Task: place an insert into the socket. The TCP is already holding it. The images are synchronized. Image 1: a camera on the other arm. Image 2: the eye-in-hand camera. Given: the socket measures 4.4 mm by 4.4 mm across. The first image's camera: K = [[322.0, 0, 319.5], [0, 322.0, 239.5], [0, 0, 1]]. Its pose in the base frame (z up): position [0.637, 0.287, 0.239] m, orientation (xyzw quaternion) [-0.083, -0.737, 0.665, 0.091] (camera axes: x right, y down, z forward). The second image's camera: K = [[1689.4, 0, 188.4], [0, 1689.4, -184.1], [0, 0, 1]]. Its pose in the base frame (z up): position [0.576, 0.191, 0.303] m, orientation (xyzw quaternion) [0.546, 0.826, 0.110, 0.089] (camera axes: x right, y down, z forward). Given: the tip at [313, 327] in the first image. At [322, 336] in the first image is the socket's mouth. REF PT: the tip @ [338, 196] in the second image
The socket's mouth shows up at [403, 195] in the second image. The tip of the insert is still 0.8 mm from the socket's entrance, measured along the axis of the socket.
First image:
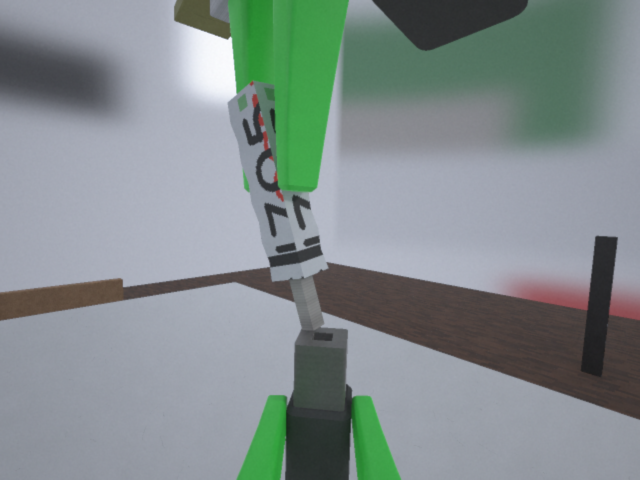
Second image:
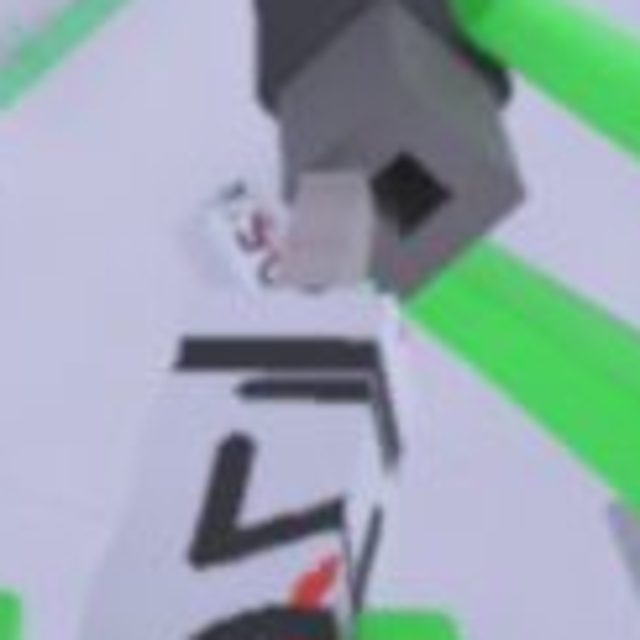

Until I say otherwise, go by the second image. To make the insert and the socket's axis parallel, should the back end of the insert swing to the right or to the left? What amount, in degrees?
13° right
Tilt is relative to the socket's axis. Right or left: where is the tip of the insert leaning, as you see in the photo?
right
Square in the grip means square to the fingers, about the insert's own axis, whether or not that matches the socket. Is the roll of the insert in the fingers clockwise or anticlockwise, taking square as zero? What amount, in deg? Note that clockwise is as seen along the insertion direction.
14° anticlockwise
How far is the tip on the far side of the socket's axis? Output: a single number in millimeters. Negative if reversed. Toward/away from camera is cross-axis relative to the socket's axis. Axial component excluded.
-1
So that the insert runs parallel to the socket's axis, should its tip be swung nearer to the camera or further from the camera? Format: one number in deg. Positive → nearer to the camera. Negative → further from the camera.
-9
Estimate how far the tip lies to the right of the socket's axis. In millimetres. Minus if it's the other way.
-4
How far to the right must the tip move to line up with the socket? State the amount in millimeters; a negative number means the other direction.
4
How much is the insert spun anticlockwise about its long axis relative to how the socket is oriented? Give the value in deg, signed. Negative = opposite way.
-35
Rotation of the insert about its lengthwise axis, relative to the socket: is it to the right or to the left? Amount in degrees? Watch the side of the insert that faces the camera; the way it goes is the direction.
35° right
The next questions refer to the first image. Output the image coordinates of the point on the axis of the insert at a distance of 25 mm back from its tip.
[286, 223]
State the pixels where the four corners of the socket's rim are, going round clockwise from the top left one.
[314, 332], [333, 333], [331, 341], [311, 339]
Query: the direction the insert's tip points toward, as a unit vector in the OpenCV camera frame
[0.25, 0.97, 0.04]
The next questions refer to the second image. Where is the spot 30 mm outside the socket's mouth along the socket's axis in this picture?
[468, 535]
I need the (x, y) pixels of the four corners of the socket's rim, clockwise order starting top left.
[352, 195], [404, 149], [455, 195], [403, 241]
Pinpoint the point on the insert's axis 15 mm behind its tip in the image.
[294, 379]
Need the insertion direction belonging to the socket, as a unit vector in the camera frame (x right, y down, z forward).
[0.03, -0.28, 0.96]
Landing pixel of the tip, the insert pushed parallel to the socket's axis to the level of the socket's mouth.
[337, 190]
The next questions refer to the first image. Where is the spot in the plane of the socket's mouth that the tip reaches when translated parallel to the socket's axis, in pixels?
[313, 330]
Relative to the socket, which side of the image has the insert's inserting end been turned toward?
Right
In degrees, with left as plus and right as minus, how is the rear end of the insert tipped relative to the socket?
+16°
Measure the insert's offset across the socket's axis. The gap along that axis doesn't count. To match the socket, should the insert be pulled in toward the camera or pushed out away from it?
Pulled in
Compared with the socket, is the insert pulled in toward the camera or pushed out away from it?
Pushed out
